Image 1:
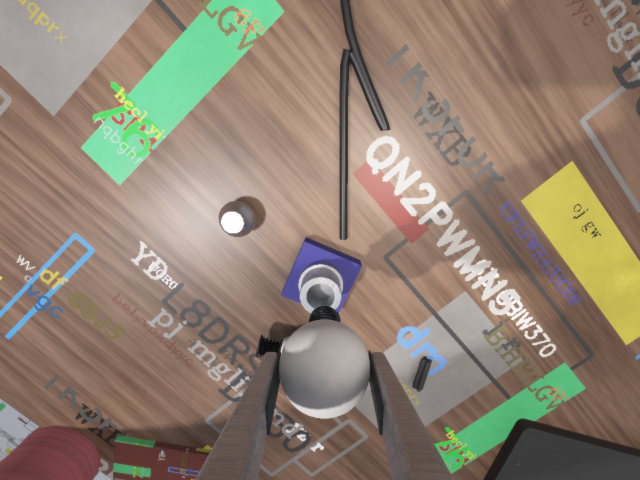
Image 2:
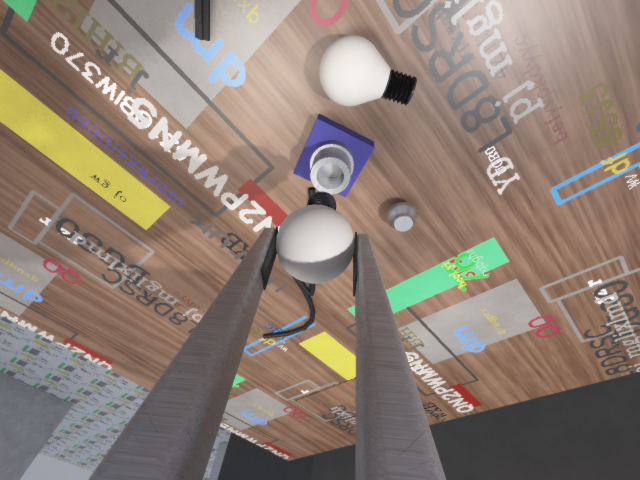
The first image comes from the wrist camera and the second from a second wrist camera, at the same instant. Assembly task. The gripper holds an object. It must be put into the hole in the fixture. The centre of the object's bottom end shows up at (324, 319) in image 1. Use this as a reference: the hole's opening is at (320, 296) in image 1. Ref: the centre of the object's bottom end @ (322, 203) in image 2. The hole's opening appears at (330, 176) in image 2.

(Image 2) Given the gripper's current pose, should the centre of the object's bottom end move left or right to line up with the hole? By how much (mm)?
right, 2.4 mm
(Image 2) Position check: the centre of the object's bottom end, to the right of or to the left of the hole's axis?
left
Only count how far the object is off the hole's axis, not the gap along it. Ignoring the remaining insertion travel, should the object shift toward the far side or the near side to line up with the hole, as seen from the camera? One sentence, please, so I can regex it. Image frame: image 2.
It should shift toward the near side.
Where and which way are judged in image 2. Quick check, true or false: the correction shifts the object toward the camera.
True
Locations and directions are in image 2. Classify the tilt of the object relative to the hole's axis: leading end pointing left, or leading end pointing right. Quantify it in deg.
0 degrees
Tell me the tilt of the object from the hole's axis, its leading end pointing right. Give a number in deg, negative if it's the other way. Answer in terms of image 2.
0
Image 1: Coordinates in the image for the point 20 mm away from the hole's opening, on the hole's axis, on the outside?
(320, 311)
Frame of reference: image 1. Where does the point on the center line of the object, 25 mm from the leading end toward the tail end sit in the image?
(324, 346)
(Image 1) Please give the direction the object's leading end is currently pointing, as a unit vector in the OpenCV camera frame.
[0.00, -0.25, 0.97]
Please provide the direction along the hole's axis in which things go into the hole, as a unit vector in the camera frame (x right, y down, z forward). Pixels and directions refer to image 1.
[0.00, -0.25, 0.97]
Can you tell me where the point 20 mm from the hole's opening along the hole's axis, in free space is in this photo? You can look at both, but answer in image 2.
(328, 190)
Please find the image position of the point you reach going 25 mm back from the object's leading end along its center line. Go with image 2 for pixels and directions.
(318, 227)
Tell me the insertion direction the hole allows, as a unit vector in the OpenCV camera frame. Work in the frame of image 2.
[0.08, -0.59, 0.80]
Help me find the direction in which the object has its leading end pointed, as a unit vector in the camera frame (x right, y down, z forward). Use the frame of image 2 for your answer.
[0.08, -0.59, 0.80]
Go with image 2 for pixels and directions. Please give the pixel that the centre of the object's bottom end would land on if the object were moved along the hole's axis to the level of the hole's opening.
(326, 179)
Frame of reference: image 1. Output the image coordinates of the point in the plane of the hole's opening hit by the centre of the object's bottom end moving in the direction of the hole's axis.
(324, 293)
